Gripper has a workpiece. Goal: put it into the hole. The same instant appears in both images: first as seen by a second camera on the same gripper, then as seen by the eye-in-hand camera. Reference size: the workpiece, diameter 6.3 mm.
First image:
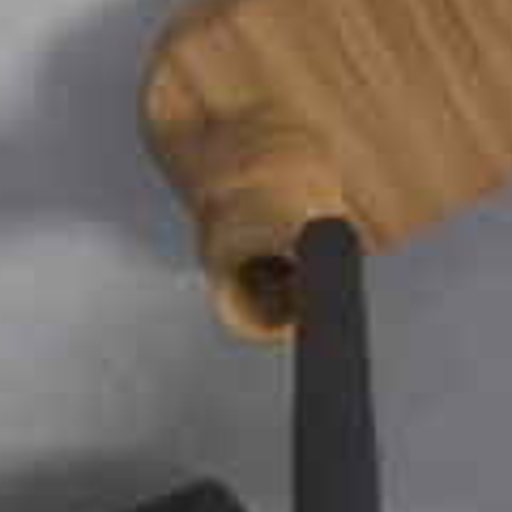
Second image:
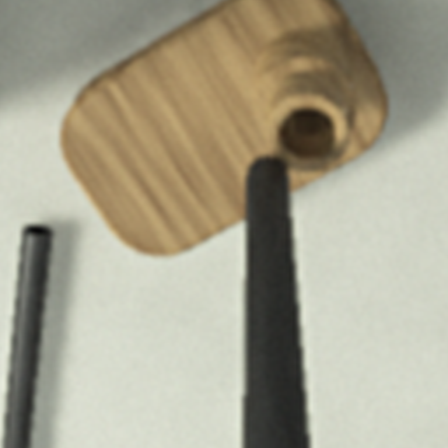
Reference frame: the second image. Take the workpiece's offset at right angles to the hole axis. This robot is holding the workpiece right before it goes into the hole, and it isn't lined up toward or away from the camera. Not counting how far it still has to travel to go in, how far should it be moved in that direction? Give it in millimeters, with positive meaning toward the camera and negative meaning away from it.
+5 mm
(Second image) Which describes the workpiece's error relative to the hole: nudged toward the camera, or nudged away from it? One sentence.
It's nudged away from the camera.
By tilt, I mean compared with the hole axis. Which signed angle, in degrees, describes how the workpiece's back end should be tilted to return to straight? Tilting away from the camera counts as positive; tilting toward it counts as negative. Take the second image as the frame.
-2°
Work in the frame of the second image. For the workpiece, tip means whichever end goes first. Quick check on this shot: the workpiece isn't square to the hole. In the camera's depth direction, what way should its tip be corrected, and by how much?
Away from the camera, 2°
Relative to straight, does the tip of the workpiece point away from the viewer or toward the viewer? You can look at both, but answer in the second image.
toward
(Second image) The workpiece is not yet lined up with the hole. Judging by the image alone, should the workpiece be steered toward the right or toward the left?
Toward the right
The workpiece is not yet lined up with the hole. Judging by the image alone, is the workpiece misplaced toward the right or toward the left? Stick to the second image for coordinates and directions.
Toward the left
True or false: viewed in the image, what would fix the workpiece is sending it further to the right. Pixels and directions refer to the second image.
True
